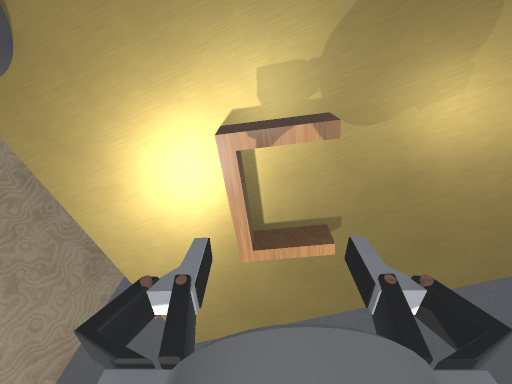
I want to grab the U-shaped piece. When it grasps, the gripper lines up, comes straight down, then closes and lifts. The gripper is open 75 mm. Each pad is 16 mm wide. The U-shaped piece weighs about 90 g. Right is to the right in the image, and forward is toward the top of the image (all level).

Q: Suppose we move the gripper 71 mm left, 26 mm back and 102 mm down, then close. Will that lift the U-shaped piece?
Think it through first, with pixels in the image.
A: Open fingertips: (160, 197) and (235, 197)
Their height above the table: 17 mm
Way in: a finger hits the U-shaped piece at (235, 212).
Answer: No.

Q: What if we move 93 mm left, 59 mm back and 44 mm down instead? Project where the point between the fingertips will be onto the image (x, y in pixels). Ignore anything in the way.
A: (161, 265)

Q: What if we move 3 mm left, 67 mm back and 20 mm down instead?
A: (268, 297)
